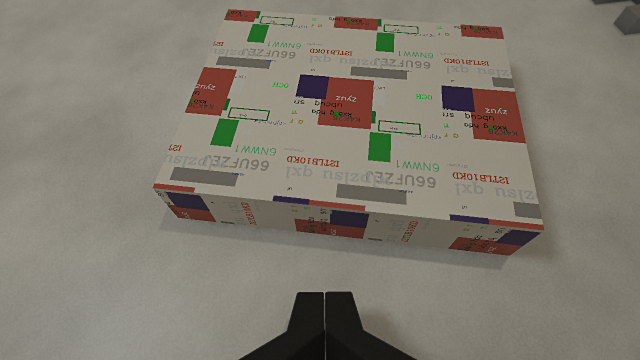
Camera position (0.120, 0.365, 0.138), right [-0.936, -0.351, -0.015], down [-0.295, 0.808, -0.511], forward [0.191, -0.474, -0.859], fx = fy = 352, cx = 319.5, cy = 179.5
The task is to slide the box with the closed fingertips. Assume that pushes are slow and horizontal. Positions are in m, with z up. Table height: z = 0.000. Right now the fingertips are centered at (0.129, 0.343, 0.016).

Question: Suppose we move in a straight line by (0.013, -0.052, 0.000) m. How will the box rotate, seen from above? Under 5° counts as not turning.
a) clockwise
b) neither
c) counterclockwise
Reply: b

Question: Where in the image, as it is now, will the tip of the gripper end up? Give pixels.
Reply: (339, 171)

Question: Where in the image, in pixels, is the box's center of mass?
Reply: (350, 116)

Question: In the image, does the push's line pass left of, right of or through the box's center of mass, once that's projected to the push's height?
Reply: Through it

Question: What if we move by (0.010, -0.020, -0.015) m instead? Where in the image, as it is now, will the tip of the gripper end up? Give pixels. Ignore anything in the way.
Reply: (317, 257)

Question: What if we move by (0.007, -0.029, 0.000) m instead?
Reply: (333, 224)

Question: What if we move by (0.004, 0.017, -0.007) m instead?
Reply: (294, 358)
